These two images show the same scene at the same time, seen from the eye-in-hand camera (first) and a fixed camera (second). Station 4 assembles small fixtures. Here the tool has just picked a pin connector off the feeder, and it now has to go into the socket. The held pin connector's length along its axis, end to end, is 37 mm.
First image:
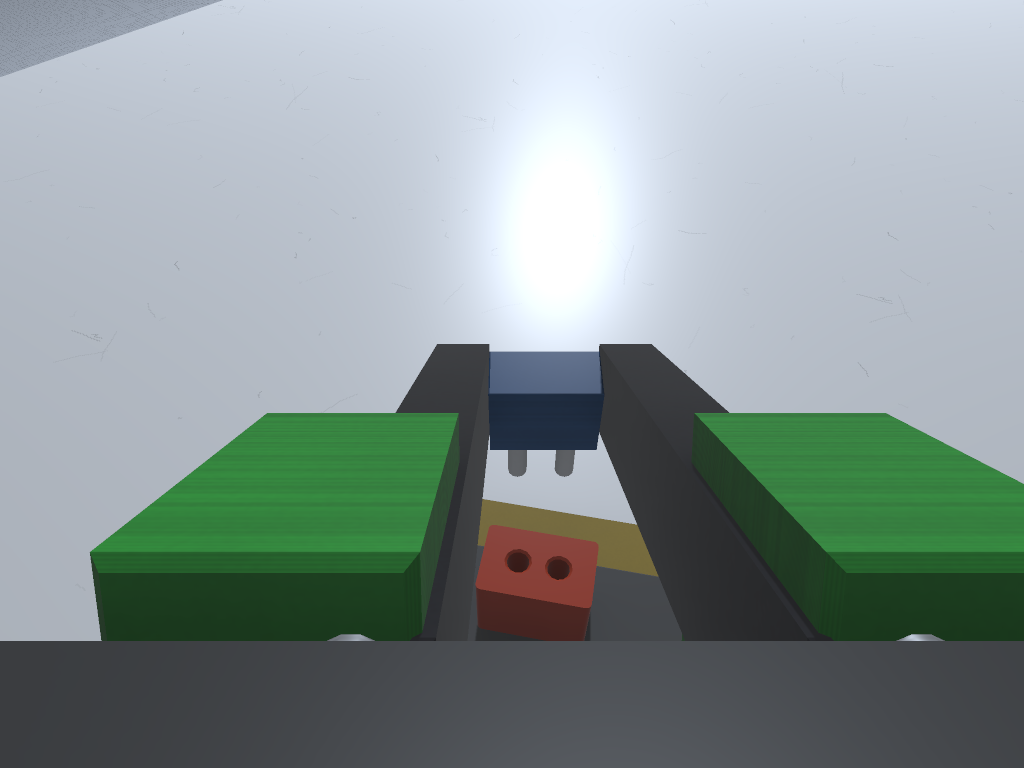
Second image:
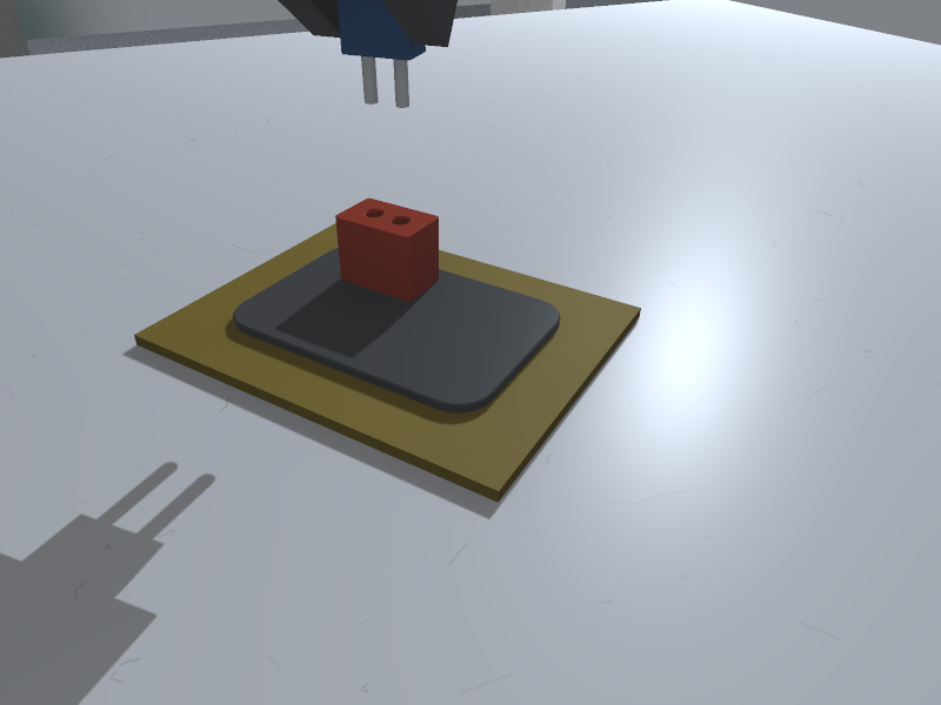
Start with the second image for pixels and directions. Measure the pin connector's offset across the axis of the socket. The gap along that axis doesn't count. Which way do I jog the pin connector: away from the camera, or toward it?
toward

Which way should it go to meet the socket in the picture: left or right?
Left

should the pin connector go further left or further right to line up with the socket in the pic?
further left

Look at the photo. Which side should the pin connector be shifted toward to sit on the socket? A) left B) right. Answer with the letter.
A
